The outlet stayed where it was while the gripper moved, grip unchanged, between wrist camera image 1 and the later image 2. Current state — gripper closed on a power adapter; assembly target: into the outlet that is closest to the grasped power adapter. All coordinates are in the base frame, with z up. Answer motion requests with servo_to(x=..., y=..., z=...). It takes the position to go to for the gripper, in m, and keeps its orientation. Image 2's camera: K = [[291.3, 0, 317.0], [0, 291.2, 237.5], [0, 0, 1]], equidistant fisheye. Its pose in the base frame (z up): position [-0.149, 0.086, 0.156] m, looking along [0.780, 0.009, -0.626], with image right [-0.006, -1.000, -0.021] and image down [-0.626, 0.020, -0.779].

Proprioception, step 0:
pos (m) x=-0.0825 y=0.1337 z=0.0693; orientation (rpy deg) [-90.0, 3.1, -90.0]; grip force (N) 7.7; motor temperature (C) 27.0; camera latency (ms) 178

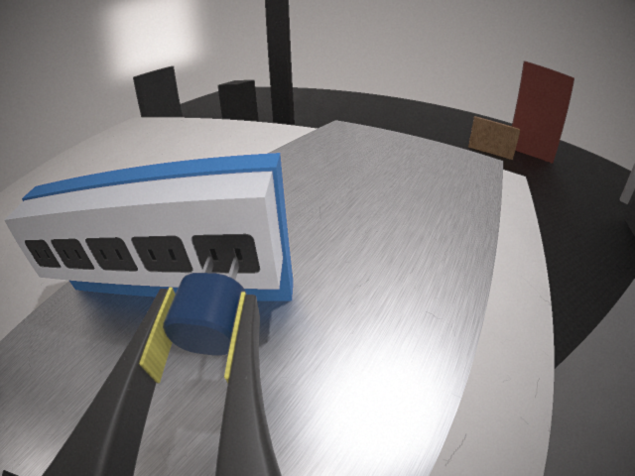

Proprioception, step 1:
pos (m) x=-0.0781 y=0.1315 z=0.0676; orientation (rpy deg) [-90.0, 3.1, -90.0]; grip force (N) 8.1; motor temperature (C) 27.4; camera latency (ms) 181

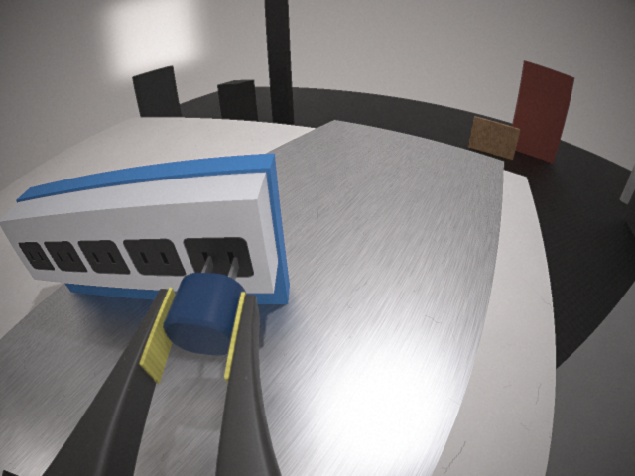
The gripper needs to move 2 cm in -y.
servo_to(x=-0.0781, y=0.1115, z=0.0676)

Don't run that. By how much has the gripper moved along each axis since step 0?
x=0.0044 y=-0.0022 z=-0.0017
